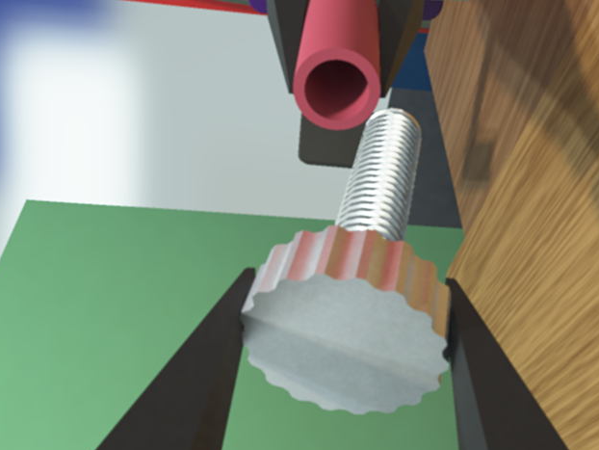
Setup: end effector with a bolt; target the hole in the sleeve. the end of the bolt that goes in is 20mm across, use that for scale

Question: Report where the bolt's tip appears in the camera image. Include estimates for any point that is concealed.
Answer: (392, 133)

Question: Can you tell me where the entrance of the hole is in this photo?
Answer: (336, 91)

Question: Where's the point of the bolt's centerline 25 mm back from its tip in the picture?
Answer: (383, 174)

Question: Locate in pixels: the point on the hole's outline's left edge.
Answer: (304, 91)

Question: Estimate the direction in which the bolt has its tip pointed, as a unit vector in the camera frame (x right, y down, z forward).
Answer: [0.18, -0.69, 0.70]

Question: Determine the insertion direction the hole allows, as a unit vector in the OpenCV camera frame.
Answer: [0.03, -0.71, 0.71]

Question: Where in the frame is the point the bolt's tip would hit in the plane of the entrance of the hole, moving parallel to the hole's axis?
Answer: (392, 127)

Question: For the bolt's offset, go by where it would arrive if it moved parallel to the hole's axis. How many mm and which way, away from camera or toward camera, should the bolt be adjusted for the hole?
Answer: 13.4 mm toward the camera.

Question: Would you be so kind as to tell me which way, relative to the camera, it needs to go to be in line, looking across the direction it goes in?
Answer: Toward the camera

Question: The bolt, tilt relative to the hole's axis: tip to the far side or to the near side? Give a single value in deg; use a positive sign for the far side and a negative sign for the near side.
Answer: 1

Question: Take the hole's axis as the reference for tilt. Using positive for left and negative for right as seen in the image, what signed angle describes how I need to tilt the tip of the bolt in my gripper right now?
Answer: 9°

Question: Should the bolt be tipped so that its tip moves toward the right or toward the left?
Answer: Its tip should move toward the left.
